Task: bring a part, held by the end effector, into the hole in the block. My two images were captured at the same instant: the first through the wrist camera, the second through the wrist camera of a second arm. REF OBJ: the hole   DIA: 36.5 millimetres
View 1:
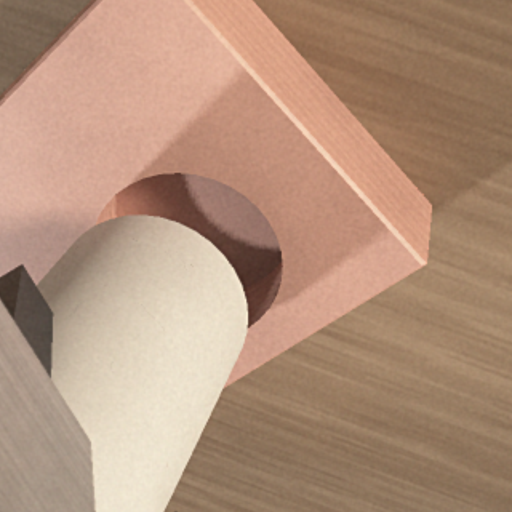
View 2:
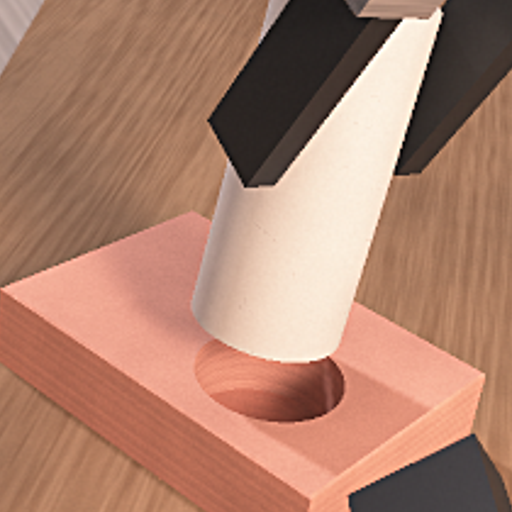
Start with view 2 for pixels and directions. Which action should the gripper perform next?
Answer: Swing the part's back end 5.0° to the left and 4.8° nearer to the camera, pivoting on its tip. Move the part 0.32 cm to the right and 0.31 cm nearer to the camera. Then push it straight in.
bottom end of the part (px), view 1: (149, 309)
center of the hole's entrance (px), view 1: (184, 262)
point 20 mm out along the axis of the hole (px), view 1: (159, 322)
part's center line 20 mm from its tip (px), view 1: (113, 363)
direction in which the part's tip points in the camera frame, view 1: [0.36, -0.53, 0.76]
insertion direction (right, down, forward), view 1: [0.30, -0.62, 0.72]
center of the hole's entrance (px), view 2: (269, 374)
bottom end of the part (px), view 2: (266, 319)
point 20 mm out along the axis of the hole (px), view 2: (282, 303)
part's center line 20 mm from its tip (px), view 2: (287, 245)
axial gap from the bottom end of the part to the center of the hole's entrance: 1.29 cm
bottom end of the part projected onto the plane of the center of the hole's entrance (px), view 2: (257, 364)
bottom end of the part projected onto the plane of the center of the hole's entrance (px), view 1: (165, 271)
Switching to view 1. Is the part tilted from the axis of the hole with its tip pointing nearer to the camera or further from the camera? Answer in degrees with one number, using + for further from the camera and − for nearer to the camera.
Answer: 4.4
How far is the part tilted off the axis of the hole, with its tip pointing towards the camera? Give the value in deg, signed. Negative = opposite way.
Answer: -4.4
